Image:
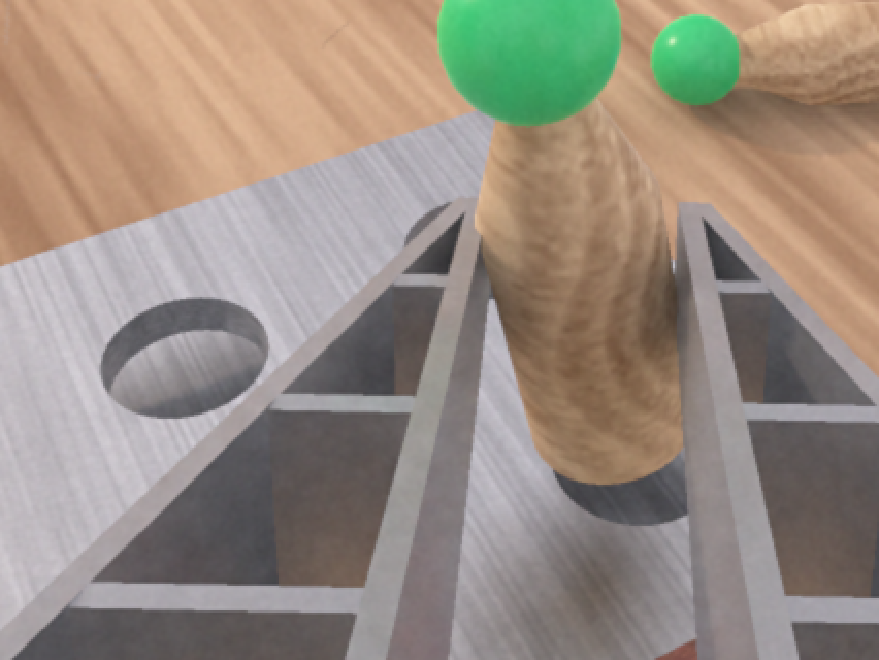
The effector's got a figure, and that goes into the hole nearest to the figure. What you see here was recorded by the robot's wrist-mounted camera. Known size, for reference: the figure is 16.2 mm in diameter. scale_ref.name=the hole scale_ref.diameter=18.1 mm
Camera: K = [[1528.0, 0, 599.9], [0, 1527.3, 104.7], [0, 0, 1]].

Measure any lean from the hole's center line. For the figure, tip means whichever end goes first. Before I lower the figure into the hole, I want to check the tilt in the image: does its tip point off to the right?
Yes
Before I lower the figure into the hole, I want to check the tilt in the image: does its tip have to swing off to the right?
No
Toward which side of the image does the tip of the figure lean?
Right
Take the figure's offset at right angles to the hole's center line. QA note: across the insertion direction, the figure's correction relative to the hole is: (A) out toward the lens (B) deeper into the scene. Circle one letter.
B
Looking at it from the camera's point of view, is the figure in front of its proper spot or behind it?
front
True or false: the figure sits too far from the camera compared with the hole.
False
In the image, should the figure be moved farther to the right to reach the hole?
Yes
